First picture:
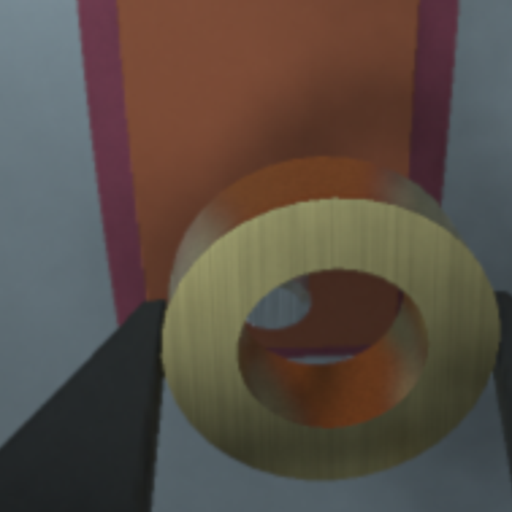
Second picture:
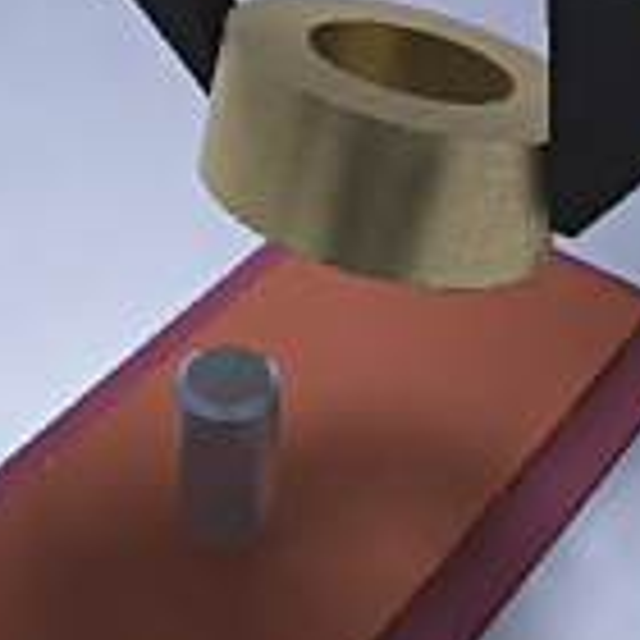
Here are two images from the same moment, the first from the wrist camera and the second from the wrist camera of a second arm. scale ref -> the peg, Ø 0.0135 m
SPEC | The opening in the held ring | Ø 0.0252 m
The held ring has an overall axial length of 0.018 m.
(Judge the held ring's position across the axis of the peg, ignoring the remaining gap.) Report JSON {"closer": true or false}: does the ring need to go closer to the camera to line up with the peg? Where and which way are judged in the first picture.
{"closer": false}
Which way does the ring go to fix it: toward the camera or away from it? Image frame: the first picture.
Away from the camera, 20.4 mm.
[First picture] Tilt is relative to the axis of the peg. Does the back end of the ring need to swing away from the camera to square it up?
Yes
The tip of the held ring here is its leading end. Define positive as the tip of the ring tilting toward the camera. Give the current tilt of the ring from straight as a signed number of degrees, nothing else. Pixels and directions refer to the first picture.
-16
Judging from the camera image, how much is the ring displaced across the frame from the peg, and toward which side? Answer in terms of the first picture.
7.9 mm toward the right
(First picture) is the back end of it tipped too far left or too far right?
right
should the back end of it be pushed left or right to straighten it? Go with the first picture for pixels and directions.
left
